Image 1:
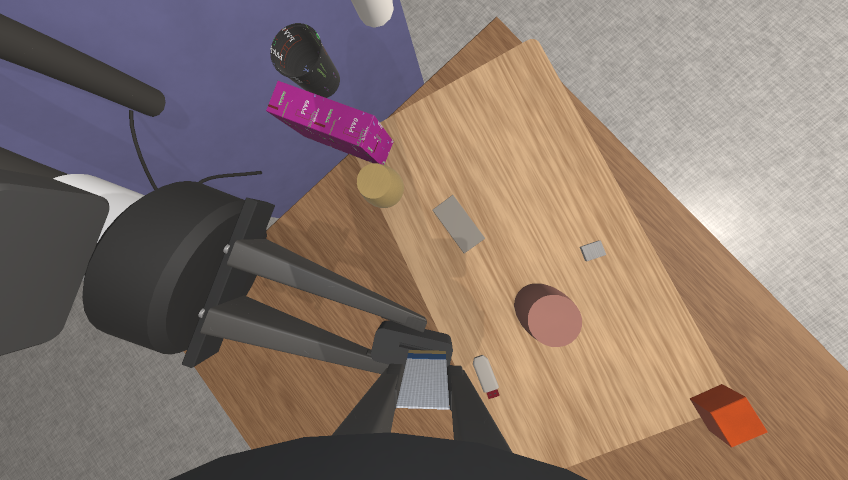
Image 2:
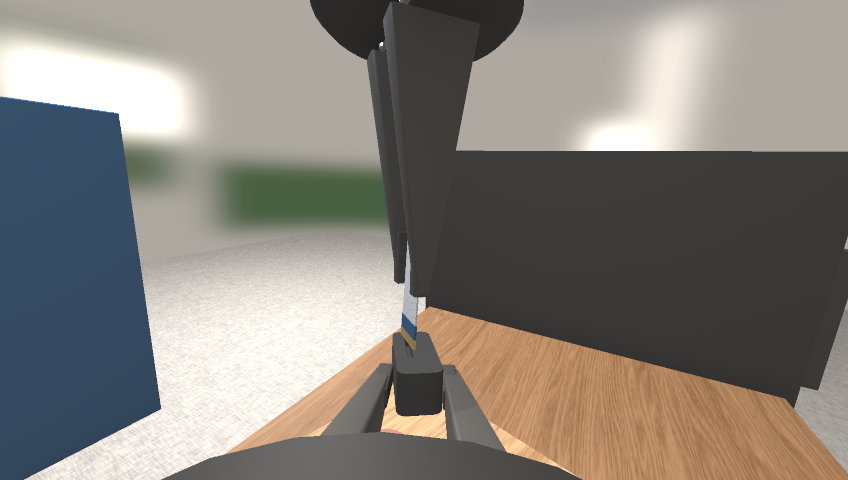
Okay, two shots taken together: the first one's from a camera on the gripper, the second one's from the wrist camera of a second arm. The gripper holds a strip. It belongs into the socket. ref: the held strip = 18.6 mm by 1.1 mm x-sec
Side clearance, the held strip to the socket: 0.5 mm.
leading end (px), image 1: (427, 351)
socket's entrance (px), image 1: (418, 349)
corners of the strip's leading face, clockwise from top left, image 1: (408, 349), (445, 350), (445, 353), (408, 352)
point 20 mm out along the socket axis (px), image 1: (415, 364)
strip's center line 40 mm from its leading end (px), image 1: (423, 393)
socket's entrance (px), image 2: (408, 346)
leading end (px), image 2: (407, 341)
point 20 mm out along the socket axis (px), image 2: (410, 301)
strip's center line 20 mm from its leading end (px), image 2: (410, 296)
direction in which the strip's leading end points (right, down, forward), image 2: [-0.07, 0.99, 0.07]
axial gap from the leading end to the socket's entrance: 0.0006 m
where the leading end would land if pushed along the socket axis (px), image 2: (407, 342)
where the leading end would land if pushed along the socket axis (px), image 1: (427, 351)
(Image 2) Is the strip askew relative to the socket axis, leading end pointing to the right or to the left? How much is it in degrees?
left, 3°
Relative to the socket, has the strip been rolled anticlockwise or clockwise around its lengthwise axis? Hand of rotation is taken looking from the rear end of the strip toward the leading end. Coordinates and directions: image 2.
anticlockwise
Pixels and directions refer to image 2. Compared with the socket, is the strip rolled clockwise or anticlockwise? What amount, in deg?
anticlockwise, 12°
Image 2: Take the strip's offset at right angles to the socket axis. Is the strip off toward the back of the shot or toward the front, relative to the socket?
Toward the back
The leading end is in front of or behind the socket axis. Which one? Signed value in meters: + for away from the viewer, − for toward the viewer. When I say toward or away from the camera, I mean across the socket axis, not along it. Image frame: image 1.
0.0004
